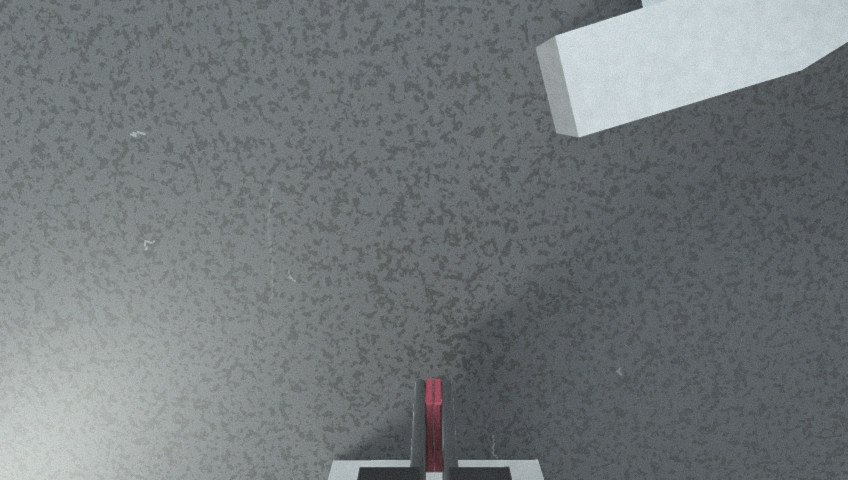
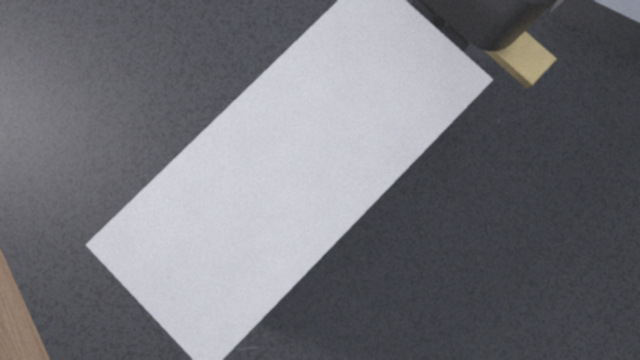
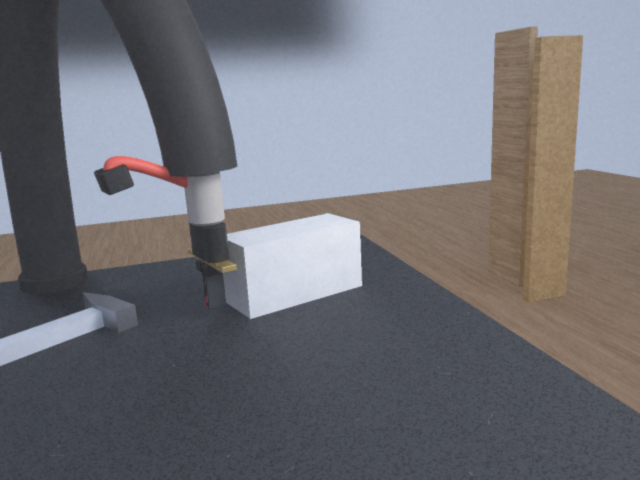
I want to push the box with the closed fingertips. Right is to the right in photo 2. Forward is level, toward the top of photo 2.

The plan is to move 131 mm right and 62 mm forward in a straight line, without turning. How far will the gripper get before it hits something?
About 84 mm
